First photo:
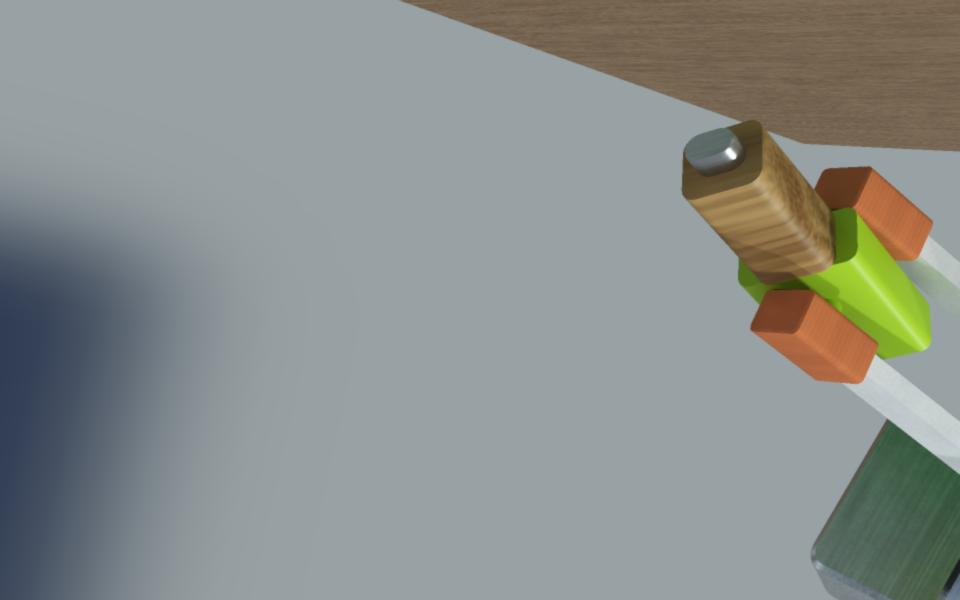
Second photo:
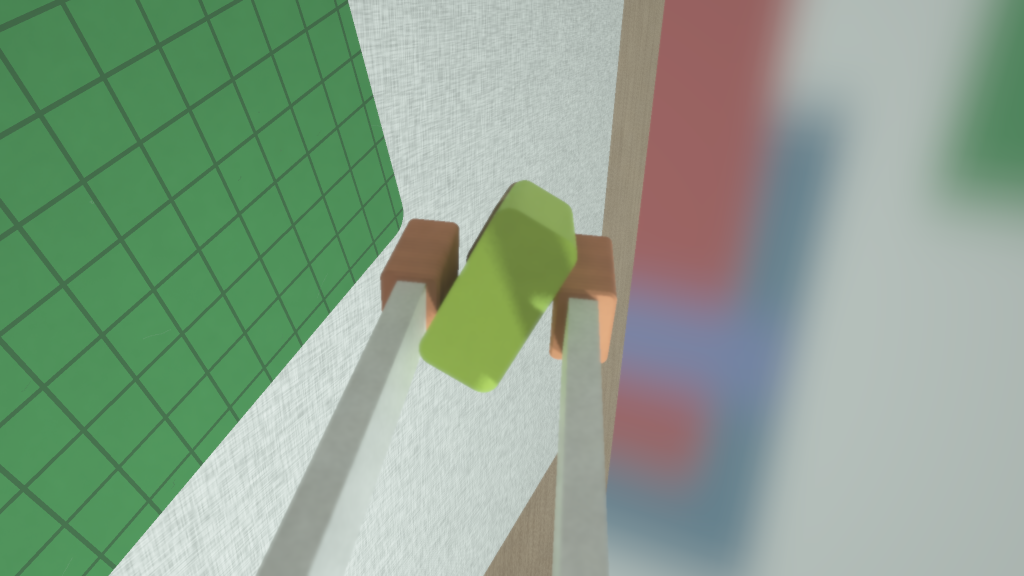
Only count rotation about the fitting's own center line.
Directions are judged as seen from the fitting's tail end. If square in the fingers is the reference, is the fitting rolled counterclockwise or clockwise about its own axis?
clockwise
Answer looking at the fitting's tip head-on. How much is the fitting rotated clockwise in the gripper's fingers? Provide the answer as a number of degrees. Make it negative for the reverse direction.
-26
